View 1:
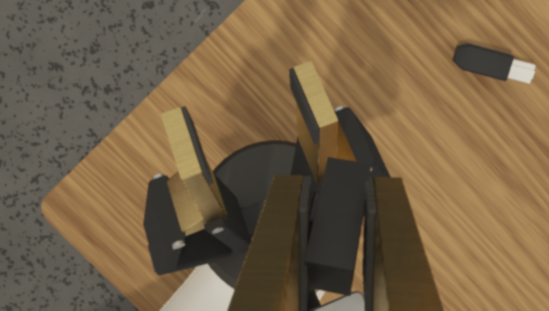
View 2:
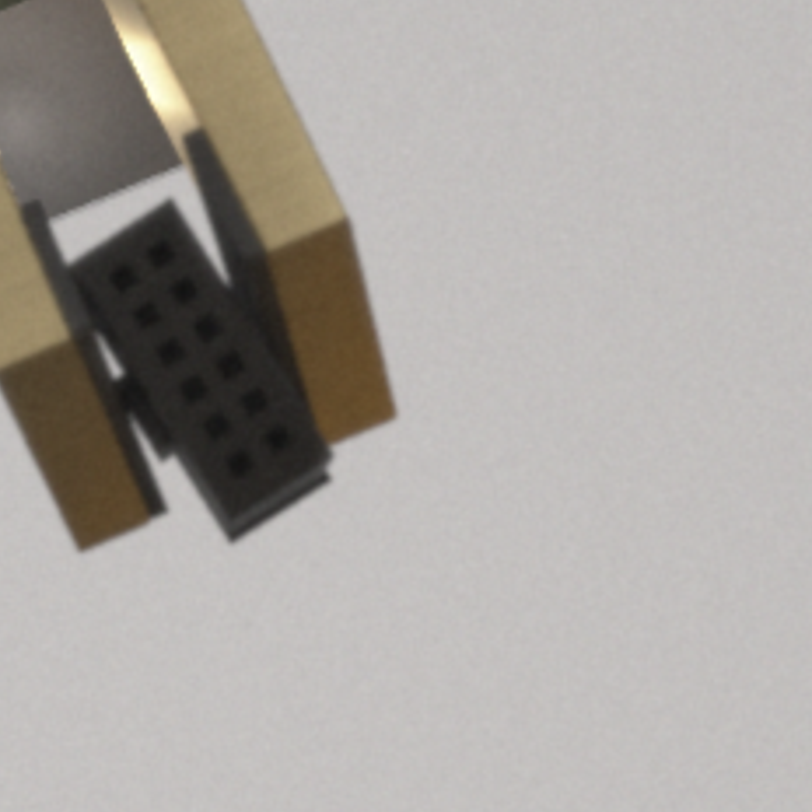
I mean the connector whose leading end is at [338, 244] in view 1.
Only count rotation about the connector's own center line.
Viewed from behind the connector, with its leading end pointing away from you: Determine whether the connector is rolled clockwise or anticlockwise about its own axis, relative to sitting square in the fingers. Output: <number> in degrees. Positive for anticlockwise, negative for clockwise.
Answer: -9.4
